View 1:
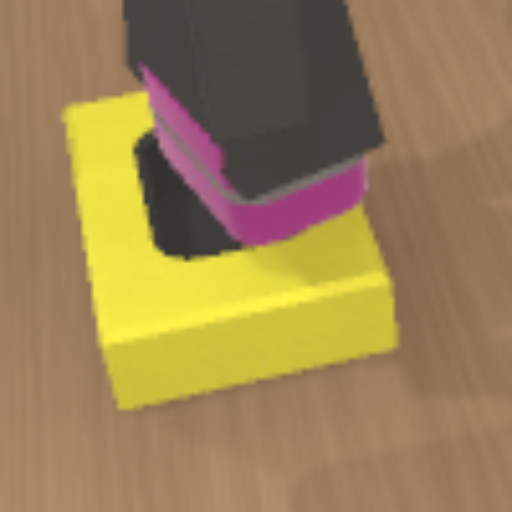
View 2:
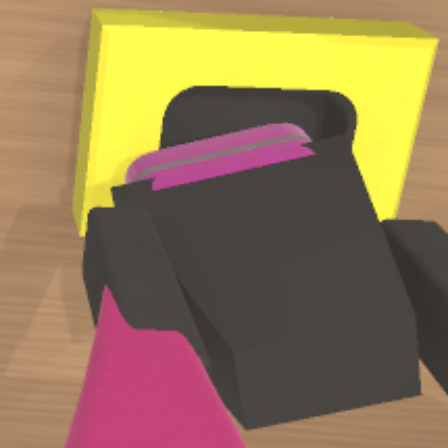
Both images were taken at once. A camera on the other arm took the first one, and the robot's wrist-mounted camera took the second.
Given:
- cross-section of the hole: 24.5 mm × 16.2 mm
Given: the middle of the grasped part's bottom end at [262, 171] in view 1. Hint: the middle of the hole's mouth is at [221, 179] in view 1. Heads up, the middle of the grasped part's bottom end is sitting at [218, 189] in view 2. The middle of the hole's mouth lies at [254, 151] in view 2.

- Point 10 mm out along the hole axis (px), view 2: [277, 180]
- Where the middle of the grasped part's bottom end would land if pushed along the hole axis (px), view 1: [266, 199]
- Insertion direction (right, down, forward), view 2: [-0.02, -0.40, 0.91]
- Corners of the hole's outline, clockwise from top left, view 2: [173, 90], [356, 97], [332, 209], [157, 203]
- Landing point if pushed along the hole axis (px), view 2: [211, 178]

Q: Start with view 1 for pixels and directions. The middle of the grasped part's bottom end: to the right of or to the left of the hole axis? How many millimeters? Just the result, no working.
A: 4.5 mm right

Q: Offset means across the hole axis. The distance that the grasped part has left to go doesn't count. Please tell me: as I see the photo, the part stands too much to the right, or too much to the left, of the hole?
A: Too much to the right
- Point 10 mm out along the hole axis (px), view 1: [207, 104]
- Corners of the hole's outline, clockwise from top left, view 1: [137, 134], [272, 106], [314, 229], [165, 261]

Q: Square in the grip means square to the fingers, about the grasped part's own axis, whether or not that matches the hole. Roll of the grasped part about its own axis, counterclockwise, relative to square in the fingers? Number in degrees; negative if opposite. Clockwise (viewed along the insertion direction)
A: 17
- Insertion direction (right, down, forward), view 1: [0.07, 0.72, 0.69]
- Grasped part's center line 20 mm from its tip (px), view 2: [259, 259]

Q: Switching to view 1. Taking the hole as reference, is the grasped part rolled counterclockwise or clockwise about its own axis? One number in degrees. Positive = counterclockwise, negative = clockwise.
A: 17

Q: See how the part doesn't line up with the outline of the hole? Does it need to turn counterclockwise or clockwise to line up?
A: clockwise

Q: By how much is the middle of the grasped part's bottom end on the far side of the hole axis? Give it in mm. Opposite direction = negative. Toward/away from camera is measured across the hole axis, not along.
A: -5.0

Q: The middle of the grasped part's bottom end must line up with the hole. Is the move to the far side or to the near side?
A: Far side

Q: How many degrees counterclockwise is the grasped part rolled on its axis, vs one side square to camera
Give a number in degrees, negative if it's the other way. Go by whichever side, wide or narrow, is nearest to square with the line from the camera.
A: 22
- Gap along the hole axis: 3.8 mm
